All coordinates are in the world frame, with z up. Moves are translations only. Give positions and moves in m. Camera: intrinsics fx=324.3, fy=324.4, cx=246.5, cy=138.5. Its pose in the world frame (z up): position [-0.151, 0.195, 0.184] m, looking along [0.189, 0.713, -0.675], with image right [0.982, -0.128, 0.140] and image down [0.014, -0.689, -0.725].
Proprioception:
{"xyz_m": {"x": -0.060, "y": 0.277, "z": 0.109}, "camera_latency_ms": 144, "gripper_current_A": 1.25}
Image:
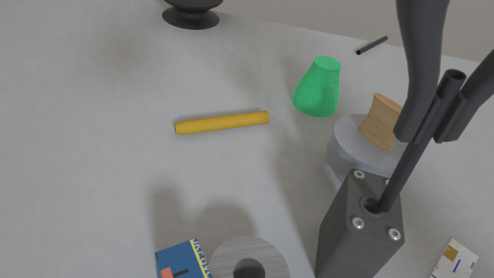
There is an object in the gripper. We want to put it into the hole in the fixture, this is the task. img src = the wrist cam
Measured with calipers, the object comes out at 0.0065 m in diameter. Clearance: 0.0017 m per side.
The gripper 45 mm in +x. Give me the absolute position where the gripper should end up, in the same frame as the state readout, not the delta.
{"x": -0.015, "y": 0.277, "z": 0.109}
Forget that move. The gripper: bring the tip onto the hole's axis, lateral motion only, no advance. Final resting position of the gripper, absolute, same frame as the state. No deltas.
{"x": -0.064, "y": 0.279, "z": 0.109}
